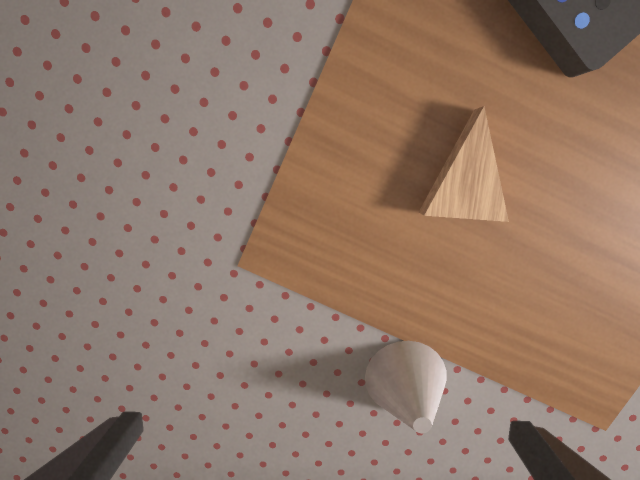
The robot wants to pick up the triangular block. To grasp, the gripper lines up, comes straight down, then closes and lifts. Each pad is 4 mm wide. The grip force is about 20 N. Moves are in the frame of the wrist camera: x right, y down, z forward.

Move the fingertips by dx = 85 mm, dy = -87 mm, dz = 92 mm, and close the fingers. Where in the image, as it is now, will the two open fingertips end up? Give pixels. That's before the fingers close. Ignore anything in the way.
(378, 181) and (578, 183)

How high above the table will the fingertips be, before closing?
15 mm

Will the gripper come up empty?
Yes
